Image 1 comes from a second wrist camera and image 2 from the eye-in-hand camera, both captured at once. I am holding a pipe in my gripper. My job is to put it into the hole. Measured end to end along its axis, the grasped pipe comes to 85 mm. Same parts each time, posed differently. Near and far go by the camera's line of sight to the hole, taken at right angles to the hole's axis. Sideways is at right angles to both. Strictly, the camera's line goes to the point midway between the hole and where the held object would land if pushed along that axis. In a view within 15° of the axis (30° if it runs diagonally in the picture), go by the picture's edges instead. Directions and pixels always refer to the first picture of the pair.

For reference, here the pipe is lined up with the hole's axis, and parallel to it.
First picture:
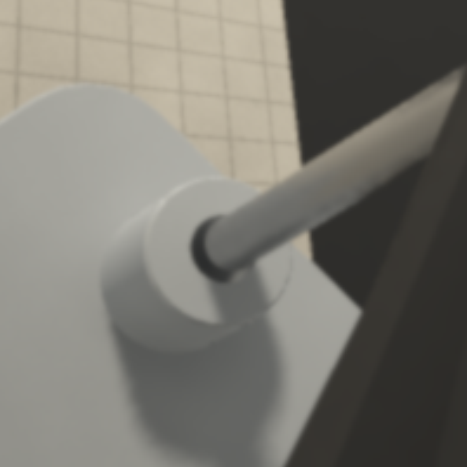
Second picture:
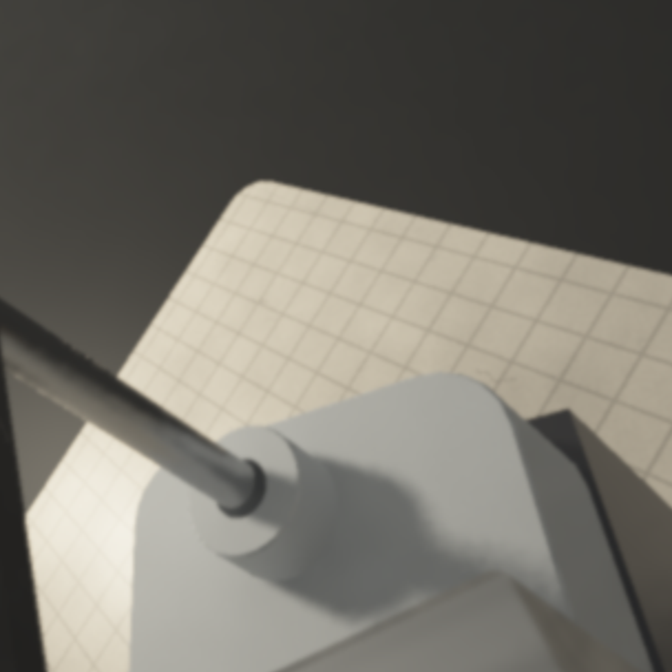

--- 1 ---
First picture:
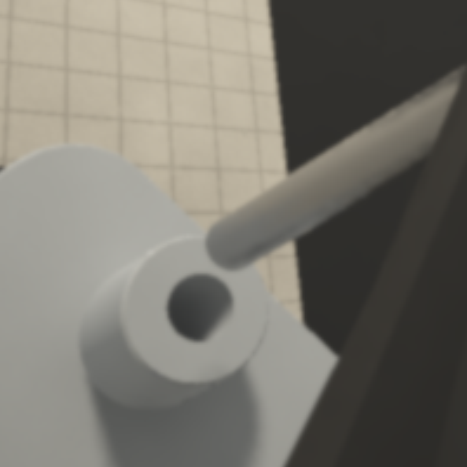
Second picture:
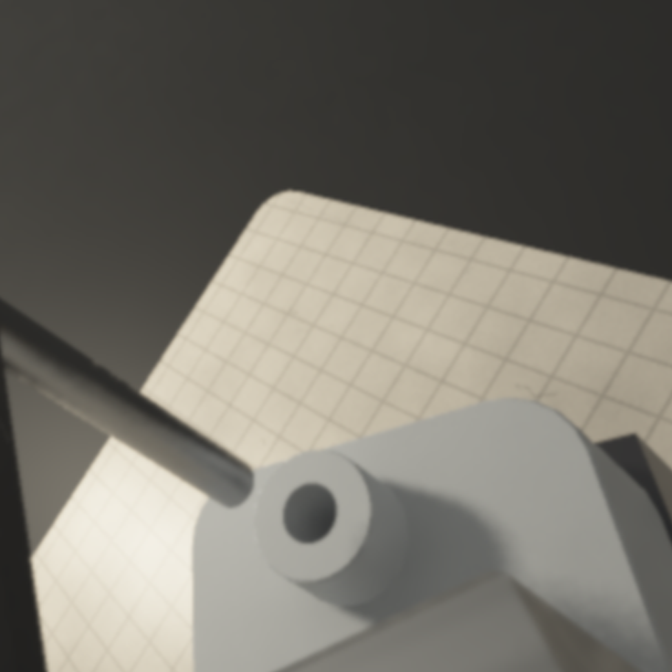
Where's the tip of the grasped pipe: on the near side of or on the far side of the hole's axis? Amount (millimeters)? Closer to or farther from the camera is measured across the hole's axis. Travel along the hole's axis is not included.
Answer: 0.5 mm to the near side
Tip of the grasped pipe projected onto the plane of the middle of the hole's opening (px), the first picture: (179, 276)

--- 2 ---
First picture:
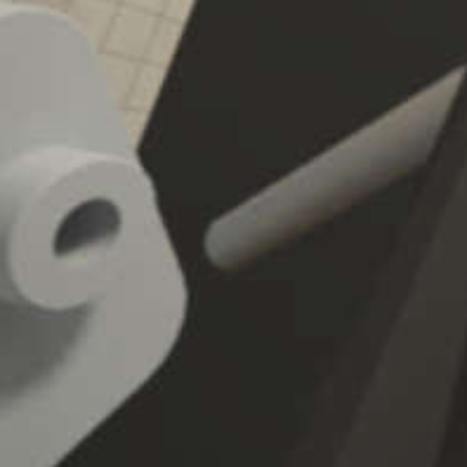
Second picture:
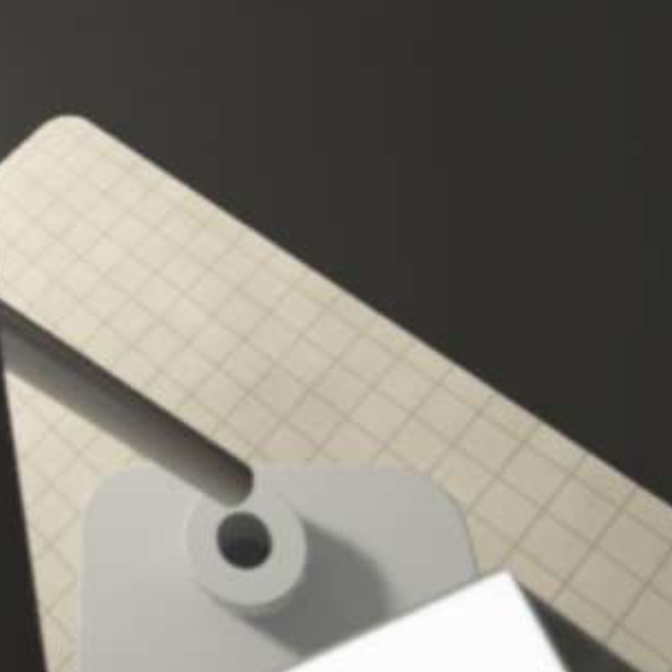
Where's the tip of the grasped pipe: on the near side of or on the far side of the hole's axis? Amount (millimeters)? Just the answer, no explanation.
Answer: 2.0 mm to the far side
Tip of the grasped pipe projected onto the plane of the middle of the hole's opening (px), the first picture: (110, 214)

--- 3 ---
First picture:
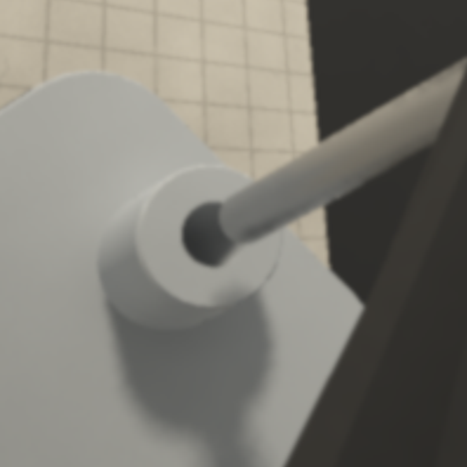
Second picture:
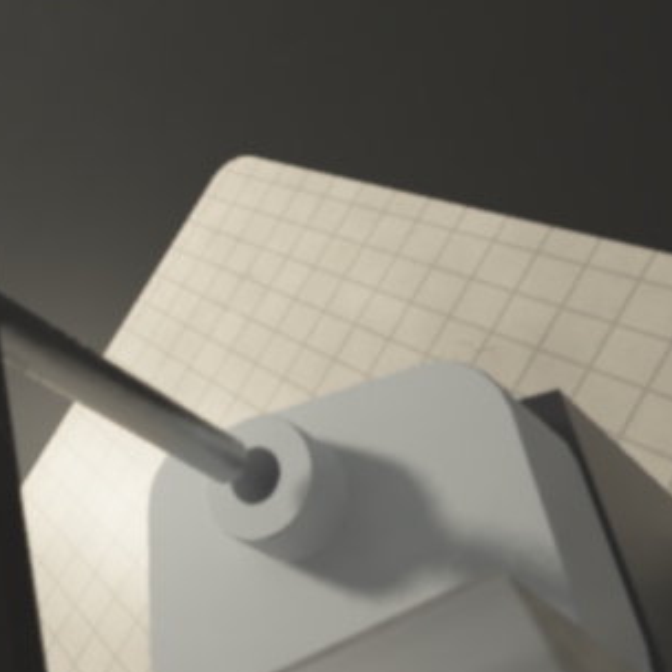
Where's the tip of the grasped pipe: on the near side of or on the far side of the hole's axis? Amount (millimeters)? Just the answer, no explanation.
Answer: 0.2 mm to the near side
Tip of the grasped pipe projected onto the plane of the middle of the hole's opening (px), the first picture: (214, 235)
